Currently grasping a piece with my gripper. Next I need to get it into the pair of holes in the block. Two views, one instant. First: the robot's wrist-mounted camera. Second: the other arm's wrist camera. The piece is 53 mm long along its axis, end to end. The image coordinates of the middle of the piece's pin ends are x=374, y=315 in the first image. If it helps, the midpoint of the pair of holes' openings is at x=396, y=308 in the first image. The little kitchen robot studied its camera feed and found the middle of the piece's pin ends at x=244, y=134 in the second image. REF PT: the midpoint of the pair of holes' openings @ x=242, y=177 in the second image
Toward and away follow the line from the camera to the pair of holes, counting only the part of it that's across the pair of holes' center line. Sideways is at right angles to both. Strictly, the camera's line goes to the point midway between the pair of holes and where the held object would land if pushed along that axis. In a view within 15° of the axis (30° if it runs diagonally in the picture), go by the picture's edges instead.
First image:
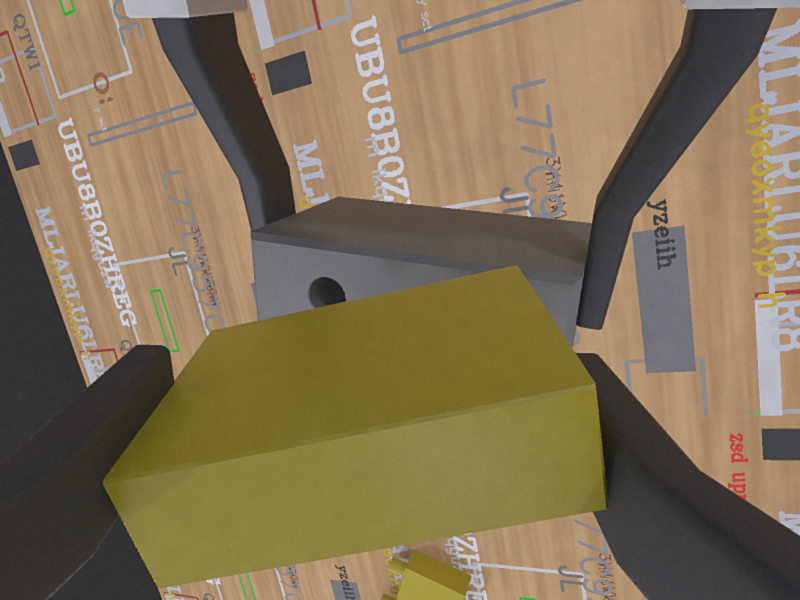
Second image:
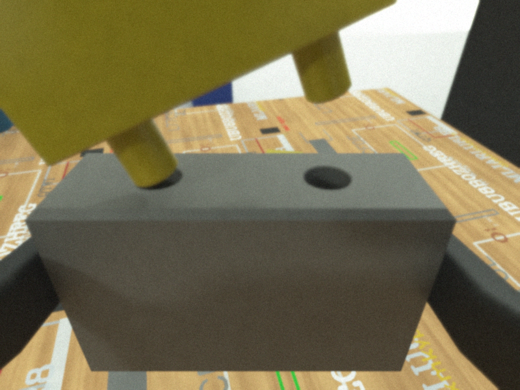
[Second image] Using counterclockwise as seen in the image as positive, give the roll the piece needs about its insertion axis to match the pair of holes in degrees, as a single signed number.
-14.1
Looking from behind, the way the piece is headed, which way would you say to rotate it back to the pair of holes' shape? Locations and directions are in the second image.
Clockwise.
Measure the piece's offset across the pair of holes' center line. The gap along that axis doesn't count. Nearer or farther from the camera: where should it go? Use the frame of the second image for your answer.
farther
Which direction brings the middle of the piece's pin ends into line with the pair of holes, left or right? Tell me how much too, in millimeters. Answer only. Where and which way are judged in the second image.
Left, 0.5 mm
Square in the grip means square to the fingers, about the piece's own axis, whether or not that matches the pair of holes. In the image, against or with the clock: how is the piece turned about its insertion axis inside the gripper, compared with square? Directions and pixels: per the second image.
against the clock
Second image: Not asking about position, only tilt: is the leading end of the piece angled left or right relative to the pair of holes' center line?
Right
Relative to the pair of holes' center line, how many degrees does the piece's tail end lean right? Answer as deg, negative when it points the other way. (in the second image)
-21.3
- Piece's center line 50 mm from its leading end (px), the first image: x=359, y=479
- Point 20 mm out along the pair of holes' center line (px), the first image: x=358, y=346
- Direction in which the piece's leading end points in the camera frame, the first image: [-0.01, -0.37, 0.93]
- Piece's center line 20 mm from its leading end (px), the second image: x=194, y=23
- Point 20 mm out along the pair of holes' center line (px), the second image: x=239, y=78
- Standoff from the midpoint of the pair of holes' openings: 10.4 mm
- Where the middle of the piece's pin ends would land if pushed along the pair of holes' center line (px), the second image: x=245, y=182
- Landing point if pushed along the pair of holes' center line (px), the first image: x=393, y=298
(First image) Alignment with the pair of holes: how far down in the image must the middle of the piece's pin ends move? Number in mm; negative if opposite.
+2.0
